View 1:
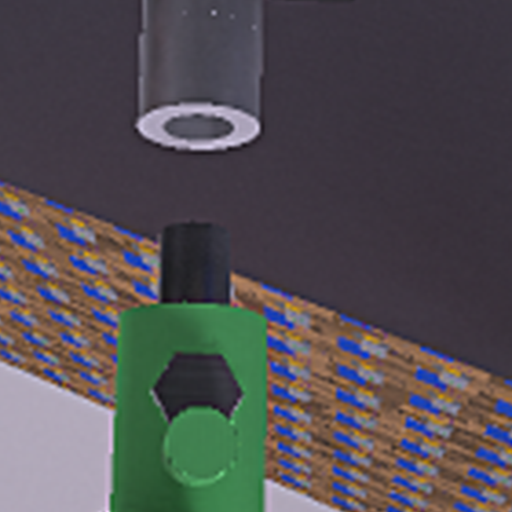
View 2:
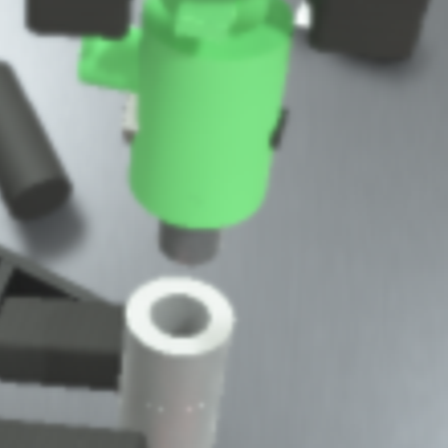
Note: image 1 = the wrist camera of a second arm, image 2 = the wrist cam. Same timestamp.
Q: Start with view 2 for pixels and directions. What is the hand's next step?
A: It's lined up and straight, so slide it straight in.
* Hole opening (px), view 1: (198, 127)
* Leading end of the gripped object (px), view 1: (195, 232)
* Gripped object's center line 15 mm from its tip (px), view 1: (191, 374)
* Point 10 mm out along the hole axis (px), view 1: (195, 217)
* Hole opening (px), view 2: (180, 315)
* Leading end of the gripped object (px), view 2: (188, 244)
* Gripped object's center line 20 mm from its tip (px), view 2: (206, 104)
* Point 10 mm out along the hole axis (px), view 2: (187, 255)
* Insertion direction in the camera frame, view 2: [-0.04, 0.67, 0.74]
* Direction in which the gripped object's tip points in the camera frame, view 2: [-0.04, 0.67, 0.74]
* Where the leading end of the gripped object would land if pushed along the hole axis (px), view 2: (180, 315)
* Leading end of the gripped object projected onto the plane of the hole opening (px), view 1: (198, 127)
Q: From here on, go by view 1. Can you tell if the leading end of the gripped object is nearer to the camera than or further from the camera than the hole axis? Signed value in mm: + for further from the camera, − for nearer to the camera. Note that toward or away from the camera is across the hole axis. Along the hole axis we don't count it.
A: 0
